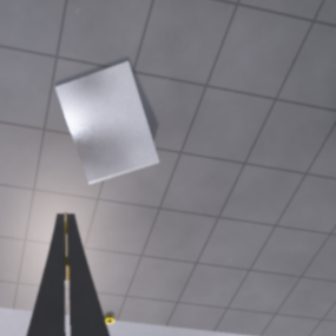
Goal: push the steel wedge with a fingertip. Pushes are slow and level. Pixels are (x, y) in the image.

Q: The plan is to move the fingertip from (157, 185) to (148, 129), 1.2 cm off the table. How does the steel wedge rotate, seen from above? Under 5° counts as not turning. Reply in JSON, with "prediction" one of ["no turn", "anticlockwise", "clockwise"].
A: {"prediction": "anticlockwise"}

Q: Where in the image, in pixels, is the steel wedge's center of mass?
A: (110, 134)
